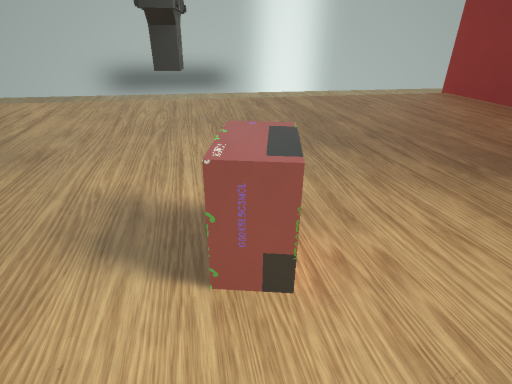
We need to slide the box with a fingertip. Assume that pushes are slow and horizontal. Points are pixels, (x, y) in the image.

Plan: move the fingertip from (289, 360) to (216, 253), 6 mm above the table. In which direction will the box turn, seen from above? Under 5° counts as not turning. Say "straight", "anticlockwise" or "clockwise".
clockwise
